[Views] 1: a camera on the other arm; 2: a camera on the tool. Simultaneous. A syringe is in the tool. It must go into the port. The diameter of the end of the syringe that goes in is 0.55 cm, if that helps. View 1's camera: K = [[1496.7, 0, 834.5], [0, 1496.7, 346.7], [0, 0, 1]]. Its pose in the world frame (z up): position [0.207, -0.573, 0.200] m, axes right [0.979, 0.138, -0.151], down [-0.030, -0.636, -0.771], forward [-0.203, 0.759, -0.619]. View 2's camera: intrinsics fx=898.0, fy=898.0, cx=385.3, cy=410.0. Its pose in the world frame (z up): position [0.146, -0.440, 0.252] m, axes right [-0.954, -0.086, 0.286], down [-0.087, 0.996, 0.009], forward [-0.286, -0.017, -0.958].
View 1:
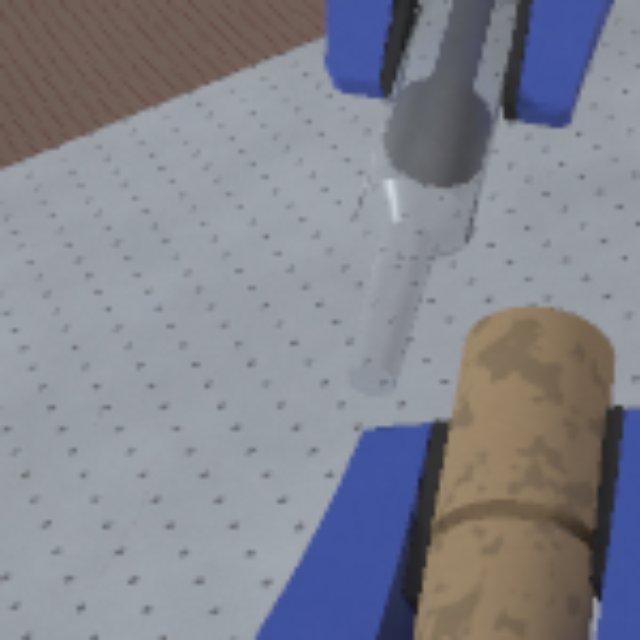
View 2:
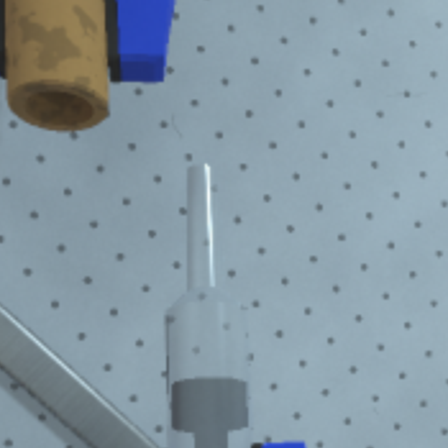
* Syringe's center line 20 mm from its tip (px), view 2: [206, 303]
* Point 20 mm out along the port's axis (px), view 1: [562, 186]
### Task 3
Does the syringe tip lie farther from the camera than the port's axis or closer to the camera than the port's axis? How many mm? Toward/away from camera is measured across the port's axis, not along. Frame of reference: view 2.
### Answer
7.7 mm farther
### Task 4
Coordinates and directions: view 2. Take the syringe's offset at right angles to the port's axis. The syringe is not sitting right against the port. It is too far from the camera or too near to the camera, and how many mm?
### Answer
Too far from the camera, by 7.7 mm.
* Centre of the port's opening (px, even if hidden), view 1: [540, 351]
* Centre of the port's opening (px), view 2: [59, 109]
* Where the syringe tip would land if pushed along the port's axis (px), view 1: [362, 422]
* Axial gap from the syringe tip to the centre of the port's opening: 4.7 mm
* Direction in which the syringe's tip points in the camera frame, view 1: [-0.01, 0.76, -0.65]
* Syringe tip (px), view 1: [371, 381]
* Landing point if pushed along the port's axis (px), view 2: [200, 141]
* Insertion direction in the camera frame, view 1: [0.02, 0.78, -0.63]
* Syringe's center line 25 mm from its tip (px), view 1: [421, 195]
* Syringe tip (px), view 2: [202, 171]
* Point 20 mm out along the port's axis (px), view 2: [63, 250]
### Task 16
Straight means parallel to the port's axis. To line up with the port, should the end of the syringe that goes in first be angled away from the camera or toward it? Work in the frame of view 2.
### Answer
away
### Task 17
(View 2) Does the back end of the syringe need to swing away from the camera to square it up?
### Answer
No
